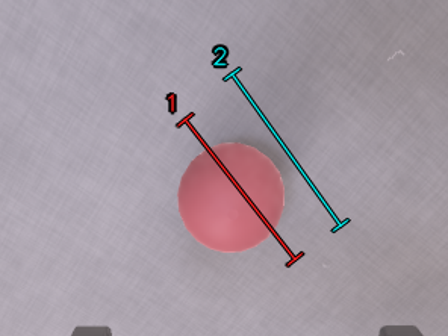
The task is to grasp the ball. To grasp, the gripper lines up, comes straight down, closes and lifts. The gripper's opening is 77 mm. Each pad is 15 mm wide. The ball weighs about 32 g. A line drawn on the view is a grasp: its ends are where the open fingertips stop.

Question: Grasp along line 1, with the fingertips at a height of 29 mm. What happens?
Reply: It's held firmly, and lifts cleanly.
